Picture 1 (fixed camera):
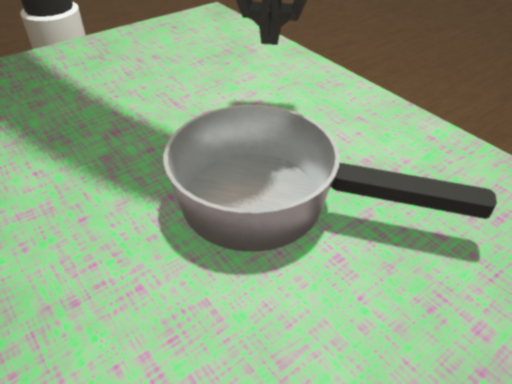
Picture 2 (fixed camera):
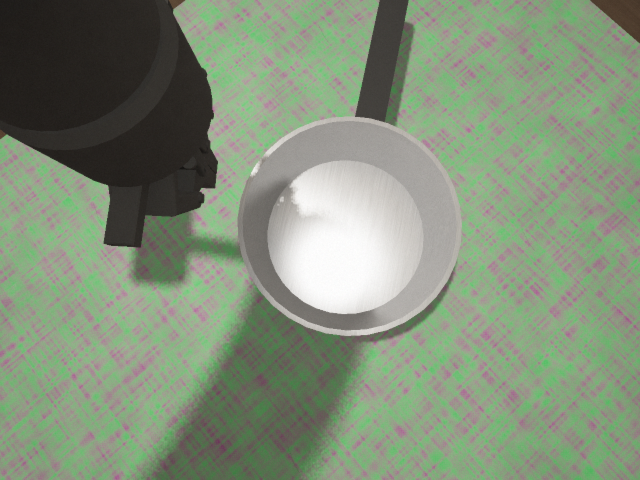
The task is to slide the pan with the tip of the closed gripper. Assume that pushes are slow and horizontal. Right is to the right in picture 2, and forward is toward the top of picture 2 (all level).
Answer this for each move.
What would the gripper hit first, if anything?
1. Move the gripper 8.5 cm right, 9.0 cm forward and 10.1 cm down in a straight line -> The pan
